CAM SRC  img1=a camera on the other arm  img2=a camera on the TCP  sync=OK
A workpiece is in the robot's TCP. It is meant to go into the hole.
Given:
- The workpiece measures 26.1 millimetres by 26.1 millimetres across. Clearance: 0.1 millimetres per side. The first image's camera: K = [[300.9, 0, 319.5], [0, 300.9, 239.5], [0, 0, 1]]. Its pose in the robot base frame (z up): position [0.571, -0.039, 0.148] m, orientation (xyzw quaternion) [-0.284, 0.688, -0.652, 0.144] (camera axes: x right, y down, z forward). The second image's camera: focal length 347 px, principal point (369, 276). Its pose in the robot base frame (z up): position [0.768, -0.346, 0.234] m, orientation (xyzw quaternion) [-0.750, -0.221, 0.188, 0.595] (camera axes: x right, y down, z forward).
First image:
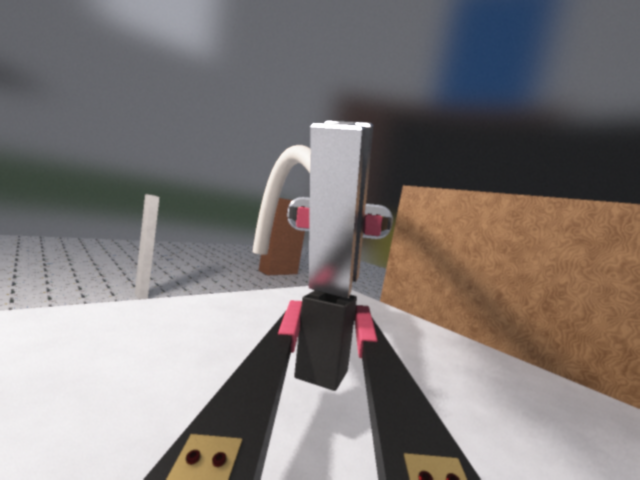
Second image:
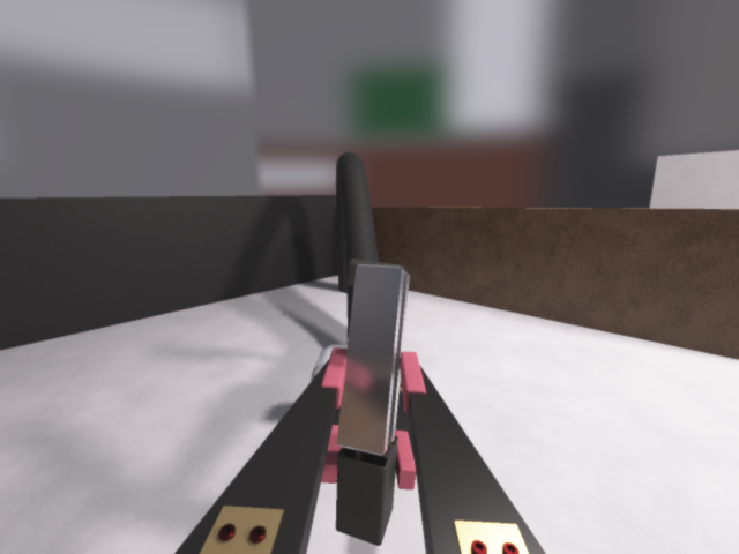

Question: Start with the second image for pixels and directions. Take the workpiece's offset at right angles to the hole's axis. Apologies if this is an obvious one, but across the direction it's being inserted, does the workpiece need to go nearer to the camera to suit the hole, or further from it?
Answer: further
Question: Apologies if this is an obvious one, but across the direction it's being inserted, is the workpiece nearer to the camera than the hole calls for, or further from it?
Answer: nearer
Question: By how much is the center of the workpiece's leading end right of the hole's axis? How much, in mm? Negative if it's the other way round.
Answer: -2
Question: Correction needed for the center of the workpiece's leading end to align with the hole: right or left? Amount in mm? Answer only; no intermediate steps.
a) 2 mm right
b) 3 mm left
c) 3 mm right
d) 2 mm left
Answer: a
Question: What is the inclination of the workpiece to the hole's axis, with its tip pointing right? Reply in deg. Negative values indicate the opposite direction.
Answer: -3.0
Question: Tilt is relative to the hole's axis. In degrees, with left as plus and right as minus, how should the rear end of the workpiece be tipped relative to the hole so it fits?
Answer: +3.0°
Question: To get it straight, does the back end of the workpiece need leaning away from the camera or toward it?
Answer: Toward the camera
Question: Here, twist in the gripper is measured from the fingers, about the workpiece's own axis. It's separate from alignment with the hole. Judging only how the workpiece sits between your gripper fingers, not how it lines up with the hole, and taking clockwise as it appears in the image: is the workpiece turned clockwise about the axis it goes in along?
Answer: Yes
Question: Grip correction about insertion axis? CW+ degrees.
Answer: -15.3°
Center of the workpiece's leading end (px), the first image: (334, 284)
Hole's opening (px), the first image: (330, 296)
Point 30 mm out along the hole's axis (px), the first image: (336, 250)
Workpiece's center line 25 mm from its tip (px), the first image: (336, 250)
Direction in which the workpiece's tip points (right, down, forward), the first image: [-0.03, 0.90, 0.43]
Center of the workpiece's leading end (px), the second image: (366, 443)
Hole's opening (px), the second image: (369, 445)
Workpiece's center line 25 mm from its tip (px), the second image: (371, 397)
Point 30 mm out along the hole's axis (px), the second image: (371, 399)
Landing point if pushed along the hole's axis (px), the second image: (366, 453)
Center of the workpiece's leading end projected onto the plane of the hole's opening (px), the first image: (333, 293)
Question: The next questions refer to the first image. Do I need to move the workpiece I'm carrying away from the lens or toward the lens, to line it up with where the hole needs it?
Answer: I need to move it toward the lens.
